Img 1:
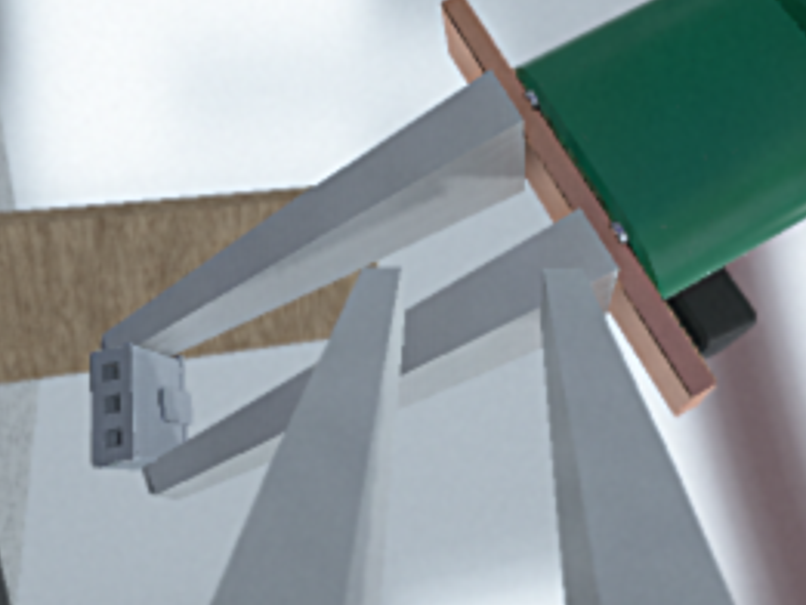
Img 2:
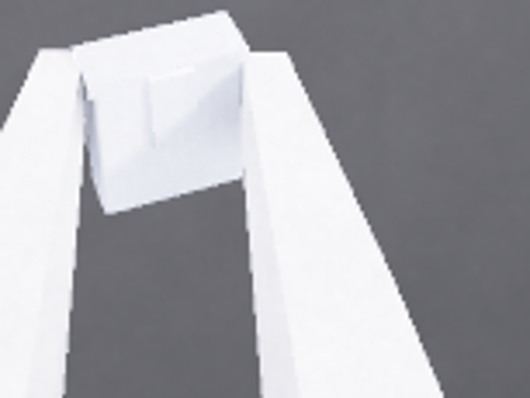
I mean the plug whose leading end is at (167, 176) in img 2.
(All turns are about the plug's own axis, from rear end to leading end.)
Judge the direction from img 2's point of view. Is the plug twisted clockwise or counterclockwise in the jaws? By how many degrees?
18° counterclockwise
